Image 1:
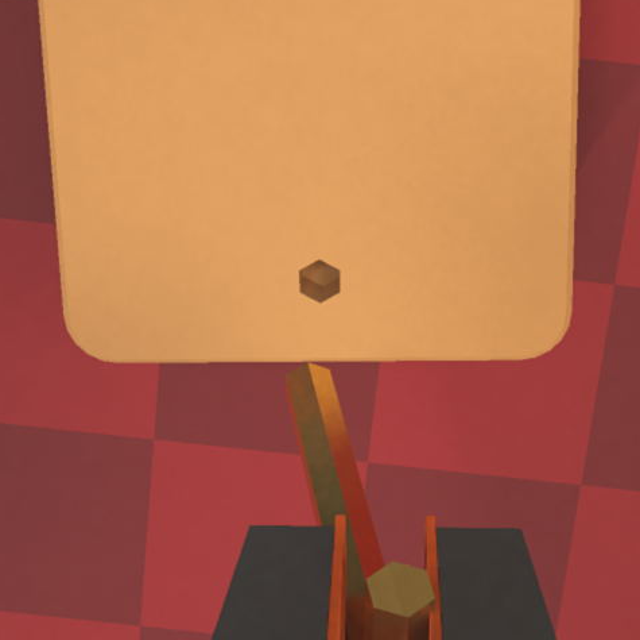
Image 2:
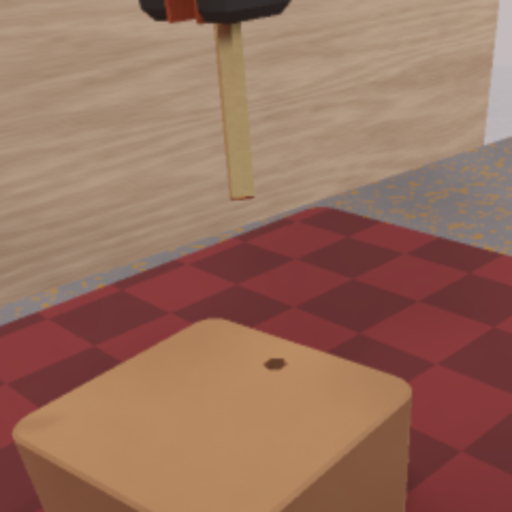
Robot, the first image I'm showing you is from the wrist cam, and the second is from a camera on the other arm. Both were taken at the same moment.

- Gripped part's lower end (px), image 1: [307, 380]
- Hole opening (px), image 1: [319, 281]
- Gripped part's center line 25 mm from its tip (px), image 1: [365, 607]
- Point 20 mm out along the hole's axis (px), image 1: [309, 355]
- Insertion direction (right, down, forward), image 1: [0.02, -0.26, 0.96]
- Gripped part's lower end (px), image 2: [242, 199]
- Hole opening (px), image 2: [275, 364]
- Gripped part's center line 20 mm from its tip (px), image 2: [230, 59]
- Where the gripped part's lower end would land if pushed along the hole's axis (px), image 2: [262, 370]
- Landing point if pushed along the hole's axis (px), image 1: [325, 252]
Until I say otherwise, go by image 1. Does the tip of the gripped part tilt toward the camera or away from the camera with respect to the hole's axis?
Toward
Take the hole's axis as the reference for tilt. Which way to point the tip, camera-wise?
Away from the camera.
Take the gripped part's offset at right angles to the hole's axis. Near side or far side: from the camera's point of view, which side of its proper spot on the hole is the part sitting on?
Near side
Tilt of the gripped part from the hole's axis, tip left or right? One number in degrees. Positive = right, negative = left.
-15
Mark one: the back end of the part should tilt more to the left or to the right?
left
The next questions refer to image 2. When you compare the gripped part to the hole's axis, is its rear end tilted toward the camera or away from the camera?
Away
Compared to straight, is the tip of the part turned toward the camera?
Yes
